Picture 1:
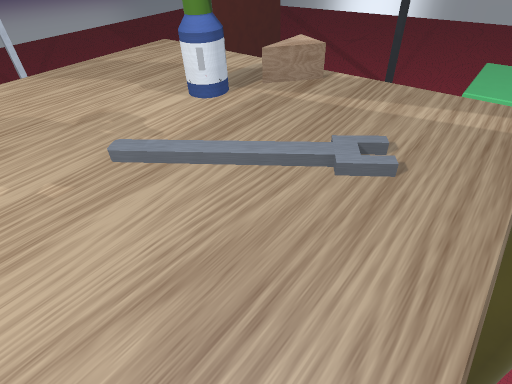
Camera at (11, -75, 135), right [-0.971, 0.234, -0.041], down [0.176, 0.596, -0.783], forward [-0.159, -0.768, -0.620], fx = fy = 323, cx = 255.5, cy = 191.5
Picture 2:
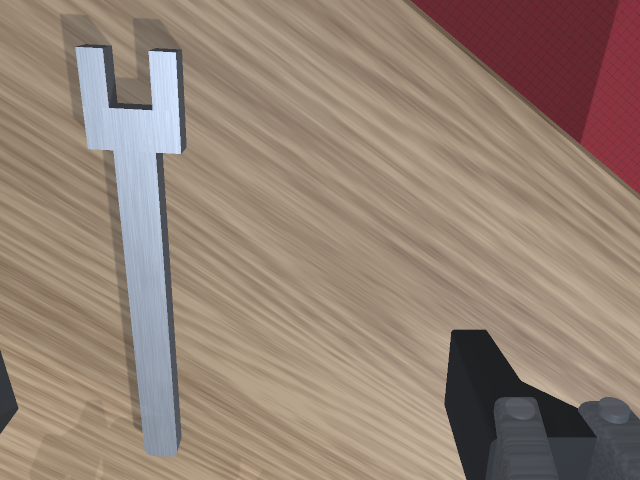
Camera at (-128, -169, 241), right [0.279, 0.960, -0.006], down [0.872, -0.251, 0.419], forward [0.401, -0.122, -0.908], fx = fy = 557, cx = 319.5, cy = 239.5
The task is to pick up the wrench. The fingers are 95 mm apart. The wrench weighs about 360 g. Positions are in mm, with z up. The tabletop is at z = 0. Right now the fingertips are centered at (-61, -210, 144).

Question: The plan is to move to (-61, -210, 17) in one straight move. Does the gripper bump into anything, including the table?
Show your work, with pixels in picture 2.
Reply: Path of the gripper's tip: (226, 371) to (273, 181)
Height above the table: 144 mm to 17 mm
Nothing is in the way.
Answer: No

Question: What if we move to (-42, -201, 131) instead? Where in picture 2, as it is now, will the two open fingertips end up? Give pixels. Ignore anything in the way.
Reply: (106, 391) and (487, 387)

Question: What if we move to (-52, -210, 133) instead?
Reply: (49, 372) and (445, 368)

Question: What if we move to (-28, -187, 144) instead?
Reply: (165, 460) and (571, 457)

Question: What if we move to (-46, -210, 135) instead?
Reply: (57, 399) and (452, 395)

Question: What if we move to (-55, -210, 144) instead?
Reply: (22, 397) and (453, 393)

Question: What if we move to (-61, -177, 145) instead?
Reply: (145, 342) and (607, 337)
